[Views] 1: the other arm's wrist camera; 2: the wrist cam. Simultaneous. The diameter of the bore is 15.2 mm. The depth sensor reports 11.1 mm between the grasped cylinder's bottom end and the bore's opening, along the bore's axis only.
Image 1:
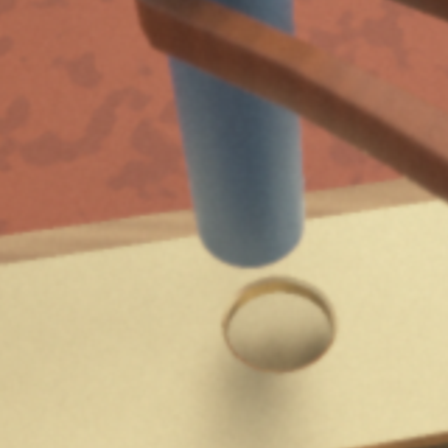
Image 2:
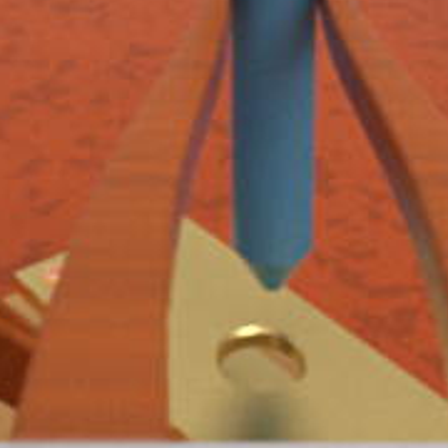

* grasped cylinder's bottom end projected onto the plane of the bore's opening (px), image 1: x=256, y=302
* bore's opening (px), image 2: x=261, y=358
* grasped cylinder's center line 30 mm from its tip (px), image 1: x=239, y=120
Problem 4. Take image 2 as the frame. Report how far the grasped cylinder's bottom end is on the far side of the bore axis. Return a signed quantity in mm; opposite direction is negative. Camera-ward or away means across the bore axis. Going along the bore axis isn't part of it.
4.7
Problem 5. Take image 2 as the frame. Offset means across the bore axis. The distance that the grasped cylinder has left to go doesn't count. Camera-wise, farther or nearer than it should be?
Farther
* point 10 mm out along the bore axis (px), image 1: x=279, y=284
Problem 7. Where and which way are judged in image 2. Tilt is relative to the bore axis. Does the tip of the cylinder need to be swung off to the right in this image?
No.
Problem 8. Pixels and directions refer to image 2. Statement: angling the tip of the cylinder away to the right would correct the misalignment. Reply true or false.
false
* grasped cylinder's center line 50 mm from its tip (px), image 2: x=273, y=15
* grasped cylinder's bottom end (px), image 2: x=271, y=285
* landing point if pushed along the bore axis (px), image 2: x=268, y=341
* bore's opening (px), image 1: x=279, y=323
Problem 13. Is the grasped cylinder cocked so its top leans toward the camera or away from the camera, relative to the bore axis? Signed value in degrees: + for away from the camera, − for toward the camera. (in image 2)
1
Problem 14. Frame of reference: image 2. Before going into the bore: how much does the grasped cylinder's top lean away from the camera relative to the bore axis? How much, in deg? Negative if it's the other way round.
1
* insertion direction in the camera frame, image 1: [-0.08, 0.52, 0.85]
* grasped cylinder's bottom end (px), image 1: x=255, y=258
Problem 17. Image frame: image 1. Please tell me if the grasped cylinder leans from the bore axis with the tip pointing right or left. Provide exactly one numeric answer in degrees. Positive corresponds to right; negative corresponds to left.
2
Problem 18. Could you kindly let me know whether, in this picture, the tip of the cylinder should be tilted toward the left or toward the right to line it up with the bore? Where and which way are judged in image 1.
The tip should be tilted toward the left.
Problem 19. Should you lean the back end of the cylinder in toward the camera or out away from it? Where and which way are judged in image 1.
away
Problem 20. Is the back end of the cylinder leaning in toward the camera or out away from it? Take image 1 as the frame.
toward
